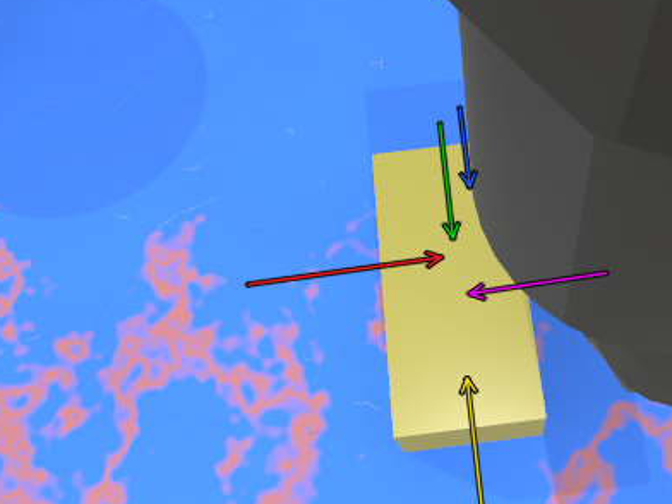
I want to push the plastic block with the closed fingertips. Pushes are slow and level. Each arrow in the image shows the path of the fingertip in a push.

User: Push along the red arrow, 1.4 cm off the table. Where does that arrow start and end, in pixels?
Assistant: From (247, 284) to (440, 257)

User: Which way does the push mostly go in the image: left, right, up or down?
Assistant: right

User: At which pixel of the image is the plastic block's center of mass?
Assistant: (455, 292)

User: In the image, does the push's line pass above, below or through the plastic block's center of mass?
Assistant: Above it

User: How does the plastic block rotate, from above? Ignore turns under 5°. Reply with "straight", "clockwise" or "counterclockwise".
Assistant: clockwise
